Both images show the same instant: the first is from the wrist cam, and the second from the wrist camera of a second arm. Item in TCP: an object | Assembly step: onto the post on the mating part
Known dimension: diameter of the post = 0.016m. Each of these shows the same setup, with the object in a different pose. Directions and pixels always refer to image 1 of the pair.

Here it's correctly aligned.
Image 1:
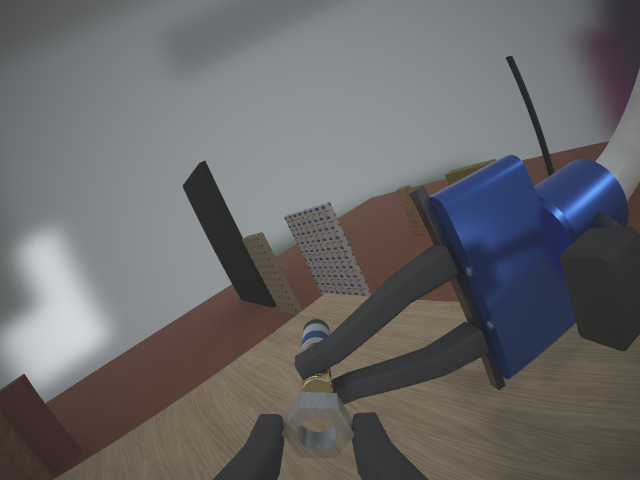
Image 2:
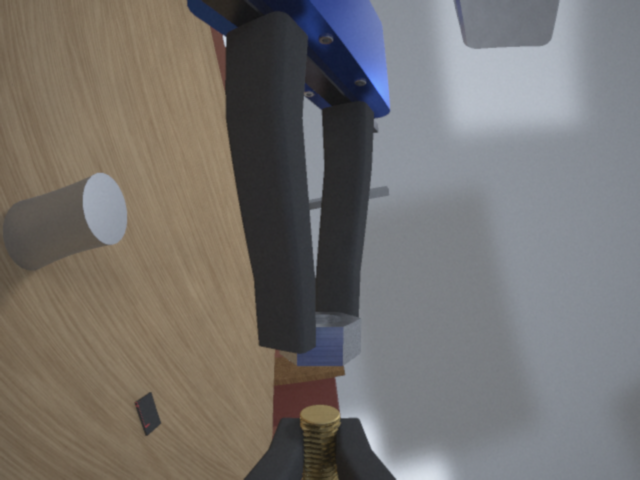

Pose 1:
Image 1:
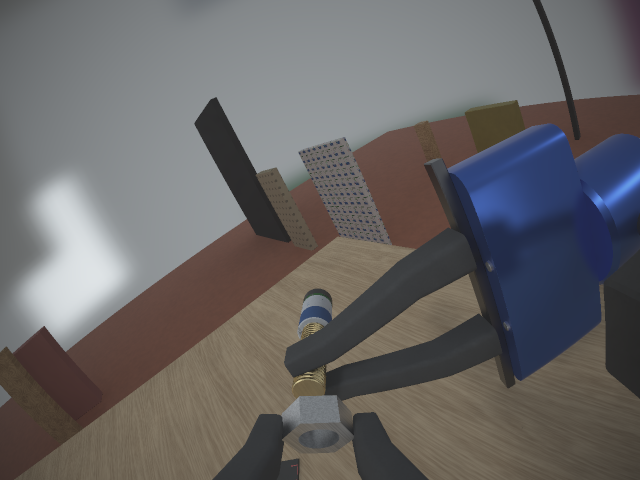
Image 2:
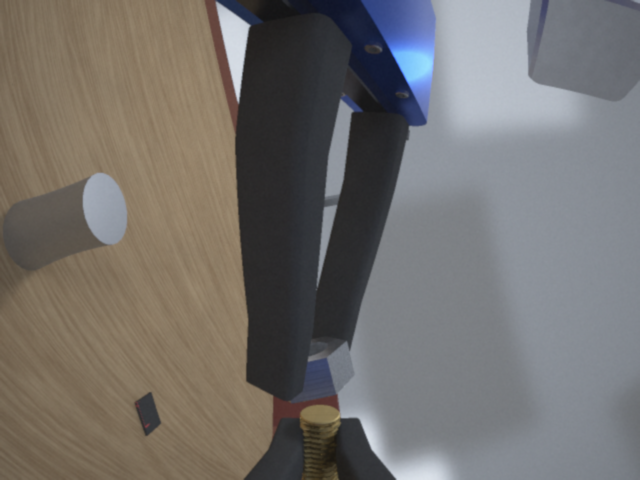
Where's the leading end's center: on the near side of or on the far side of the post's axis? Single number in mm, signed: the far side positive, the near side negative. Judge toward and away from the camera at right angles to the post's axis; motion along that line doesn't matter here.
0
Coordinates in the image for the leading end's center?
[316, 412]

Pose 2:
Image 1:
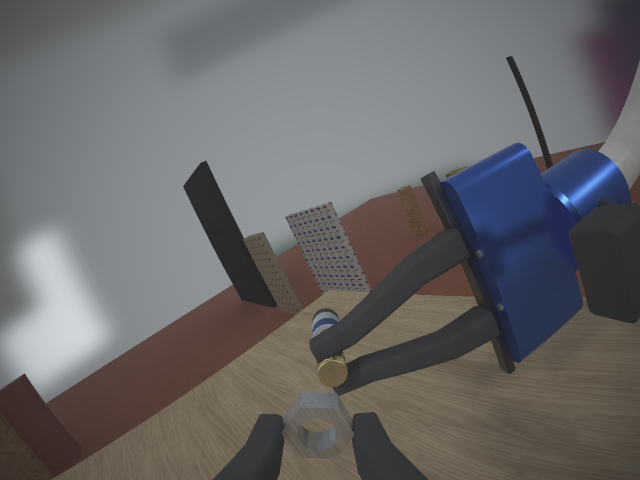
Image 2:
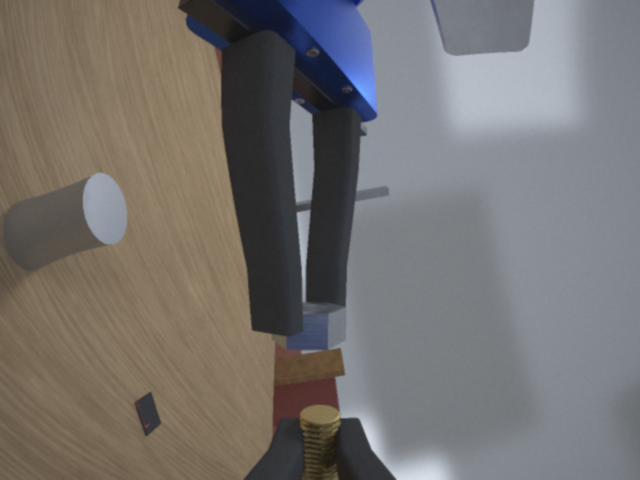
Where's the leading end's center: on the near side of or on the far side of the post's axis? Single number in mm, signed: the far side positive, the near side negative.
9
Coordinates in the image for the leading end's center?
[317, 417]
